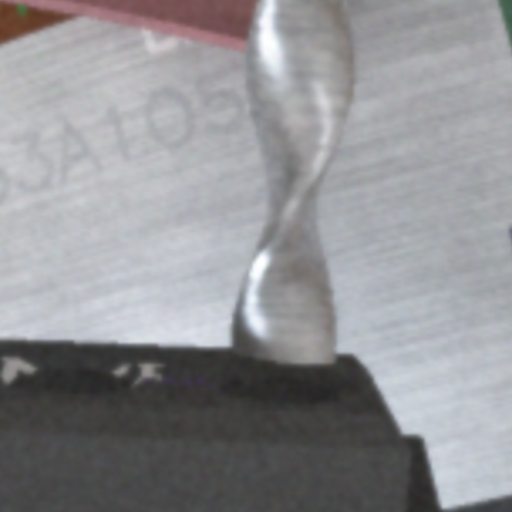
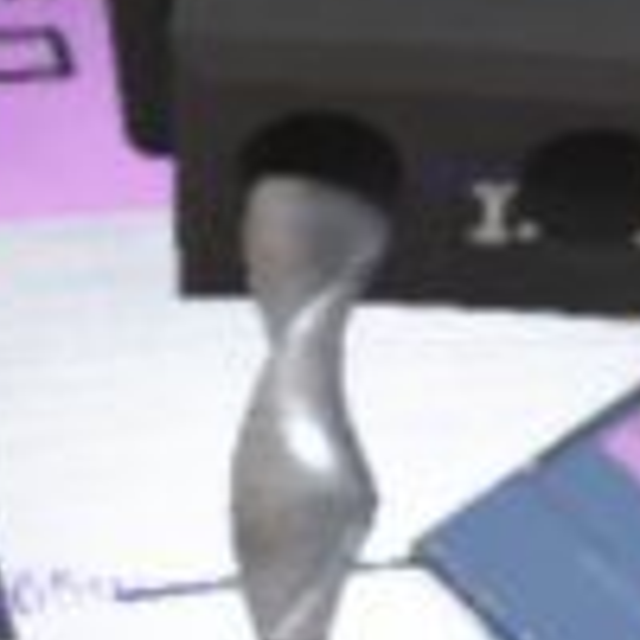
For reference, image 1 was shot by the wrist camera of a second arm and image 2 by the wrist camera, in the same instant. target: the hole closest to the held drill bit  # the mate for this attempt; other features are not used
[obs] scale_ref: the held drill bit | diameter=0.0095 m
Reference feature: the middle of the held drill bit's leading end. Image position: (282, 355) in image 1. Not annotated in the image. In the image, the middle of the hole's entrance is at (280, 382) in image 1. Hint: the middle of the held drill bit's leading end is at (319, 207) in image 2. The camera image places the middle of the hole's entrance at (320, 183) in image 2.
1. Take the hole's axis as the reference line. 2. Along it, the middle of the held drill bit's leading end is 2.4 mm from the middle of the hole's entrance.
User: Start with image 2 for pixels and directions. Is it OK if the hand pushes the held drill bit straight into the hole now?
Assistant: Yes. It's lined up and straight, so guide it straight in.
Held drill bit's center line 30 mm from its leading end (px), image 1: (303, 15)
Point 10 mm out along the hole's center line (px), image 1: (287, 272)
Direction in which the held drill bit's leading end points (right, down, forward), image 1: [-0.04, 0.94, 0.34]
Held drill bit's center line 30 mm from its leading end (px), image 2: (302, 546)
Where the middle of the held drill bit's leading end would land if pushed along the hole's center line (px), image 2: (320, 183)
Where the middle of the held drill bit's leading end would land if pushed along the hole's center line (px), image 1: (280, 382)
